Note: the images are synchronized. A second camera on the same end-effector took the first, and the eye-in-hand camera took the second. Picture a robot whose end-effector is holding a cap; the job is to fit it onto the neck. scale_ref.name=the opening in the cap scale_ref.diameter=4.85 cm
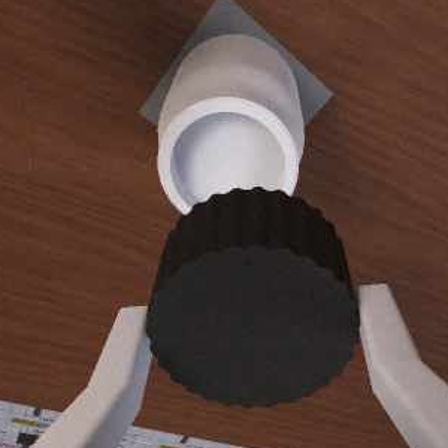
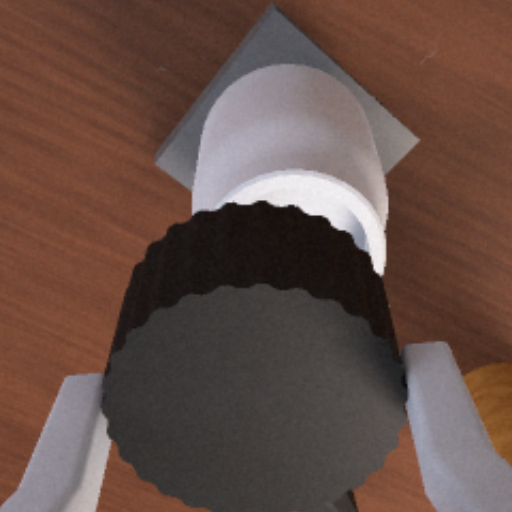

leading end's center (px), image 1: [253, 271]
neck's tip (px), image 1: [228, 170]
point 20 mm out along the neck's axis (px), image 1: [225, 198]
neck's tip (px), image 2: [292, 260]
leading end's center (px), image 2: [255, 322]
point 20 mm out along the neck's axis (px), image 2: [294, 304]
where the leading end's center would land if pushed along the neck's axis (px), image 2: [257, 220]
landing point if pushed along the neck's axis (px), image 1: [254, 200]
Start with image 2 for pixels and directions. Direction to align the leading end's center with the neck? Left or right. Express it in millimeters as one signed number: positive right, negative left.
+8.5
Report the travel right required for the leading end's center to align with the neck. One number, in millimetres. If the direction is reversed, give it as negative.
+8.5
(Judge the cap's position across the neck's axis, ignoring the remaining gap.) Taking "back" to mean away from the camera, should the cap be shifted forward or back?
back
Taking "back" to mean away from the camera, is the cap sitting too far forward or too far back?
too far forward
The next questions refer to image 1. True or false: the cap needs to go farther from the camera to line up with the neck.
False
